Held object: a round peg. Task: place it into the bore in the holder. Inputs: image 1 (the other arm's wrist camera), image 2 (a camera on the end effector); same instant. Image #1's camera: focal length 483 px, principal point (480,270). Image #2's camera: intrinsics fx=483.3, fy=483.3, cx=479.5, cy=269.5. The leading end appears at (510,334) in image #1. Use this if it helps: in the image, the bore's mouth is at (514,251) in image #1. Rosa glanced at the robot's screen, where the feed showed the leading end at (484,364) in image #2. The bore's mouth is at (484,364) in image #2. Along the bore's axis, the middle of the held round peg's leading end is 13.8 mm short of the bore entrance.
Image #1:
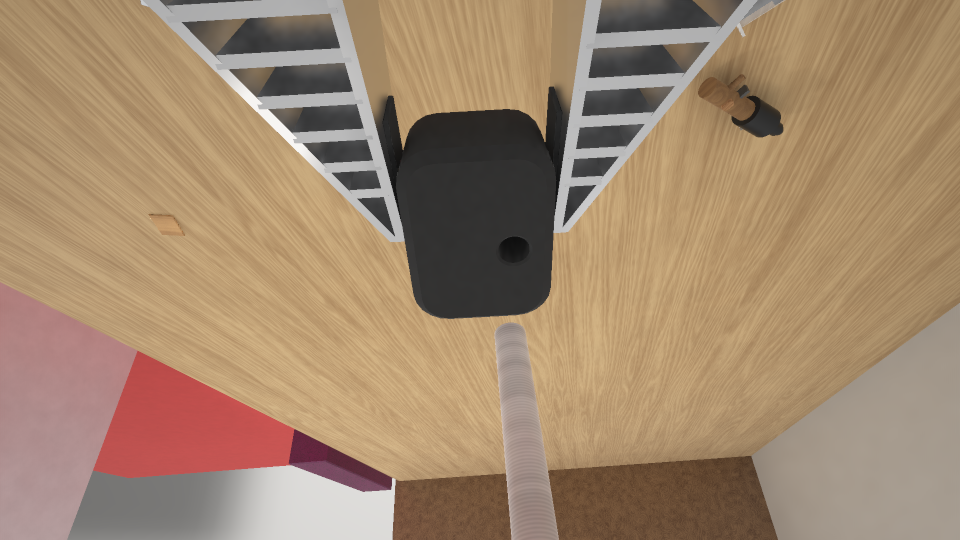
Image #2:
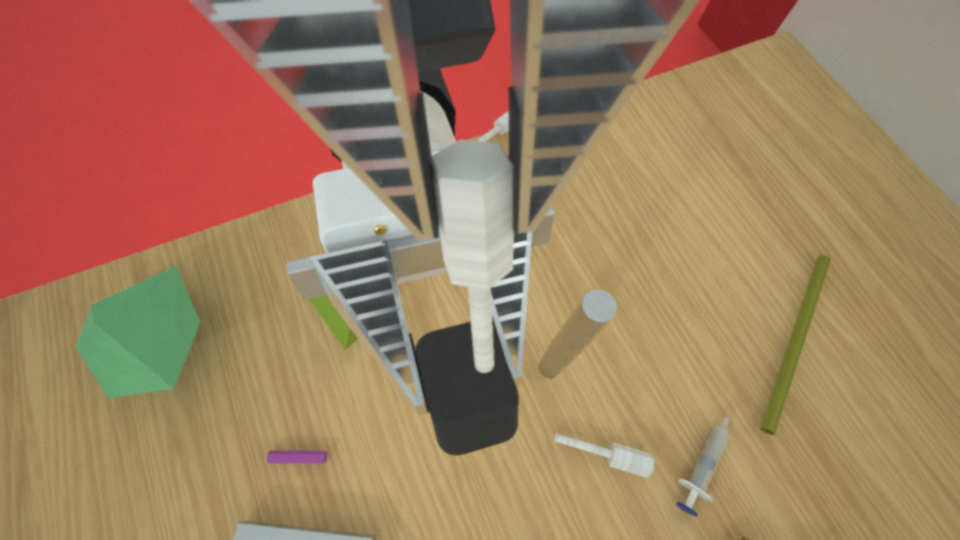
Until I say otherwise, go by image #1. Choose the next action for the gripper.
Move the round peg 3 mm to the right and 8 mm nearer to the camera. Then guide it straight in.
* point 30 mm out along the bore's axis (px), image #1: (532,367)
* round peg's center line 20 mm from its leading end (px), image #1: (521,428)
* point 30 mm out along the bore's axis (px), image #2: (480,306)
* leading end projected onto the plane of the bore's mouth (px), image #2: (486,388)
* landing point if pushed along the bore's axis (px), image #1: (504,287)
